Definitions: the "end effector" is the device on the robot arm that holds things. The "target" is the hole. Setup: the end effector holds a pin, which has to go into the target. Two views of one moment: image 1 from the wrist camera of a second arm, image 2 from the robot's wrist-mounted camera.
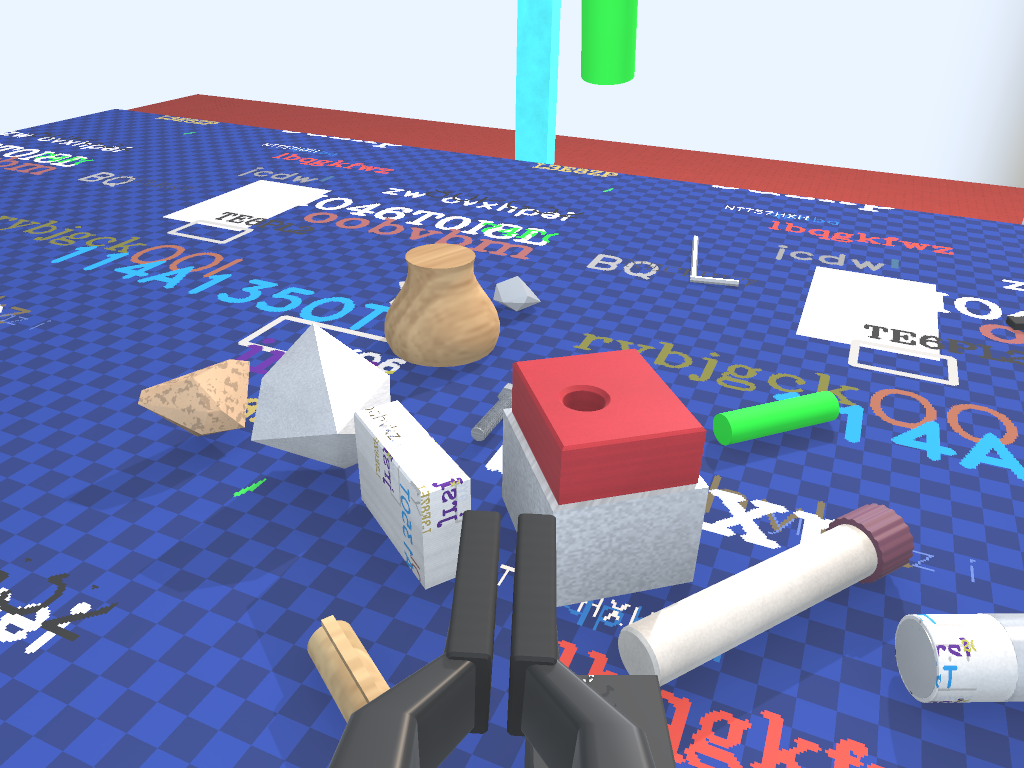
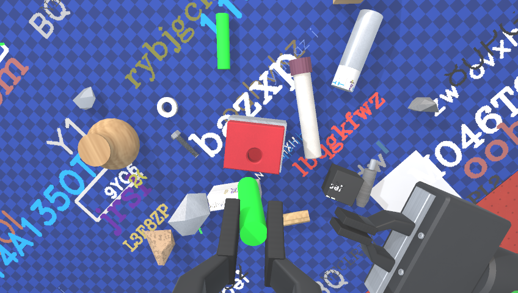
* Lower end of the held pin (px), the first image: [607, 75]
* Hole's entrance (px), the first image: [584, 397]
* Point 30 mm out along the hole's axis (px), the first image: [591, 299]
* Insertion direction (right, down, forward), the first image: [-0.02, 0.87, 0.50]
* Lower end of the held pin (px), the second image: [247, 186]
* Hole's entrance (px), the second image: [254, 156]
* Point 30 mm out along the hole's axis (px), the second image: [252, 163]
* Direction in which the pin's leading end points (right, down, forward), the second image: [-0.07, -0.30, 0.95]
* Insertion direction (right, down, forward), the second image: [0.06, -0.18, 0.98]
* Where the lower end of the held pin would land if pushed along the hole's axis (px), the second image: [256, 156]
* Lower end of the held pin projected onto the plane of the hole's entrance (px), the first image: [584, 400]
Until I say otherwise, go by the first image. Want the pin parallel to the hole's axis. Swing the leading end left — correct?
Yes
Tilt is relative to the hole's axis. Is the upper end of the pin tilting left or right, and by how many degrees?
Left, 3 degrees
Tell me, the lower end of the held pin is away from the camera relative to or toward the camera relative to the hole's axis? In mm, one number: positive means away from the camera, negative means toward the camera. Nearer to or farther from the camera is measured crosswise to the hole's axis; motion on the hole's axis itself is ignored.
-2
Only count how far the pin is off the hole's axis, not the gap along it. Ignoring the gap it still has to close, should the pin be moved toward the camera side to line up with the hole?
No
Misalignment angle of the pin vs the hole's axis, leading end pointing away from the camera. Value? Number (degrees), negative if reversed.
10
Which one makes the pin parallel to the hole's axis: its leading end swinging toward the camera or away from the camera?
Toward
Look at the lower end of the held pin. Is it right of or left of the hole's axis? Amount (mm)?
0 mm
